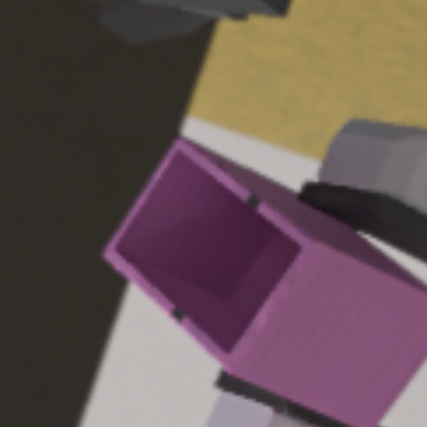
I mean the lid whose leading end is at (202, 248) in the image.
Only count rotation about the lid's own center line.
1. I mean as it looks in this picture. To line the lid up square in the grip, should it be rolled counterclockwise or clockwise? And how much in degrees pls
17 deg counterclockwise
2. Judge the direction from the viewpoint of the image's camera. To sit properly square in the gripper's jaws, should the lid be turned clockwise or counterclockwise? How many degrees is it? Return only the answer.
17 deg counterclockwise
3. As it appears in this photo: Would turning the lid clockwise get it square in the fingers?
no
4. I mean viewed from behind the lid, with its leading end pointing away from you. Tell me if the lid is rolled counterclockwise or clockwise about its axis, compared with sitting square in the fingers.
counterclockwise
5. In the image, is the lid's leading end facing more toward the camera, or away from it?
toward
